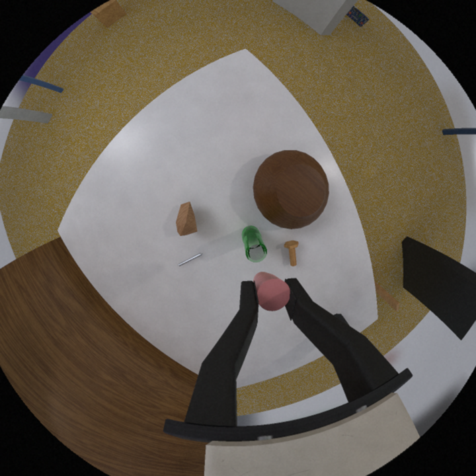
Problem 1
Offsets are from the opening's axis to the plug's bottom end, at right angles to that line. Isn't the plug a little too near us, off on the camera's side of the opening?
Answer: Yes
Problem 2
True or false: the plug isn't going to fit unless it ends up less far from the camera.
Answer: False
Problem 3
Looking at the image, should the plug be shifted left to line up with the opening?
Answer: No
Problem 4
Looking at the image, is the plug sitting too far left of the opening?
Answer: Yes
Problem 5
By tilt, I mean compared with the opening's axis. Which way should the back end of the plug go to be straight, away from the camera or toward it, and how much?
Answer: Away from the camera, 18 degrees.
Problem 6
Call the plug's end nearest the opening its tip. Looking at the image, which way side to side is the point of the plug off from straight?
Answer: Left
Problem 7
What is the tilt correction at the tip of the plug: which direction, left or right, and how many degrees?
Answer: Right, 6°
